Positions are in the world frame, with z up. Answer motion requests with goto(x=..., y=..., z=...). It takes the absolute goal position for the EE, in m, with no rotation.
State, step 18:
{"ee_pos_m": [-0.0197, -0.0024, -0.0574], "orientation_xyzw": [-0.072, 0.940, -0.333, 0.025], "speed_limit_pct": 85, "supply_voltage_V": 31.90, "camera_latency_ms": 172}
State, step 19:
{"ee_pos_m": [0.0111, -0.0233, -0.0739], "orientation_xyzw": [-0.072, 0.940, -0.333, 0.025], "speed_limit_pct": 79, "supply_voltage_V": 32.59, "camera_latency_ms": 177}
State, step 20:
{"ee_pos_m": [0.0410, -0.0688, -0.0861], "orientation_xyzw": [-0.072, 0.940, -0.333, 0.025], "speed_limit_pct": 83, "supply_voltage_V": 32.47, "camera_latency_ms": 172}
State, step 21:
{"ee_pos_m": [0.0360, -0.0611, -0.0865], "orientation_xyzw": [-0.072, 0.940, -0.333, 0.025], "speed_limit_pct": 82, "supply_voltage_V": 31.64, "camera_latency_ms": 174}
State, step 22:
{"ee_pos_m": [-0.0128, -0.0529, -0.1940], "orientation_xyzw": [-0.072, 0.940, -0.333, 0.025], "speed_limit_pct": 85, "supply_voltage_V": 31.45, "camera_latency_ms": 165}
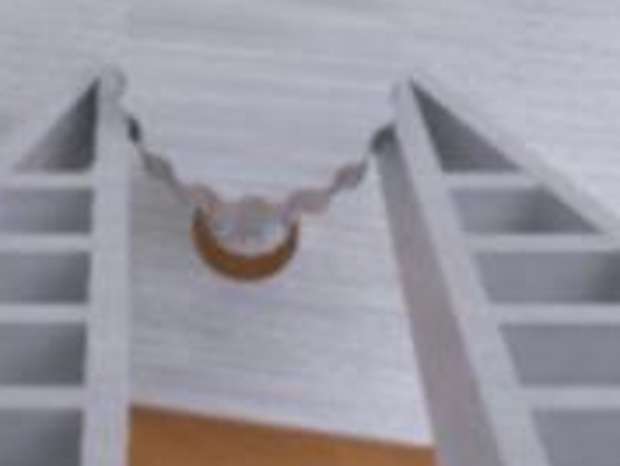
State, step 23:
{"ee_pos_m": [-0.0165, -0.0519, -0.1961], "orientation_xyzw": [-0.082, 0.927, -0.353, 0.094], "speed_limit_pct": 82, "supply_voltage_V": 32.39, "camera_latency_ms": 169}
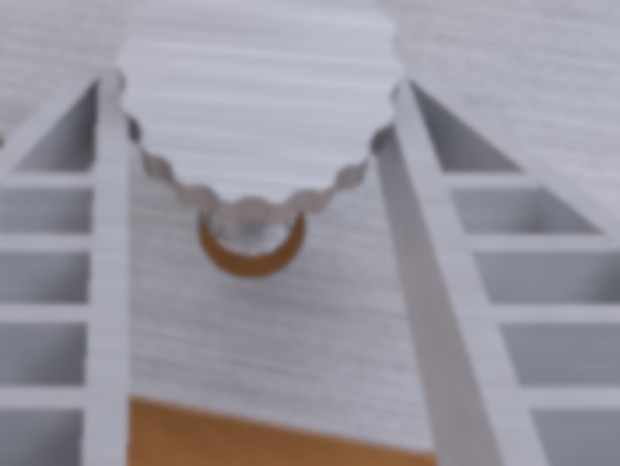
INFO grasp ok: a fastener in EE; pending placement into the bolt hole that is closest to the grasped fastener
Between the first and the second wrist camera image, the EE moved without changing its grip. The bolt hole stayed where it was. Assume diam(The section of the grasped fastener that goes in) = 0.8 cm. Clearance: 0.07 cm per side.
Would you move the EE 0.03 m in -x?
goto(x=-0.0465, y=-0.0519, z=-0.1961)
